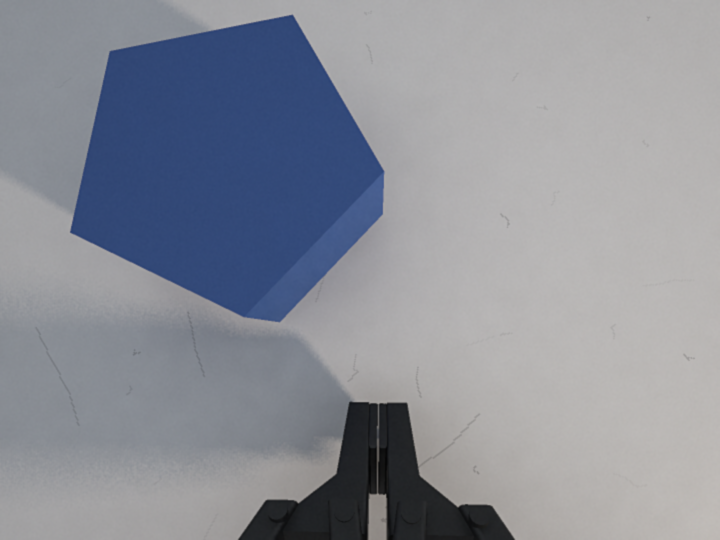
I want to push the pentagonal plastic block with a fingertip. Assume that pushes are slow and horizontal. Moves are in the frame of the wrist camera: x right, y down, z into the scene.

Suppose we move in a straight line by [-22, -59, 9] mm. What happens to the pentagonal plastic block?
It slides, and turns counterclockwise by about 10° (seen from above).

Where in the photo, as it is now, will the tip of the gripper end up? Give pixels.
[309, 233]
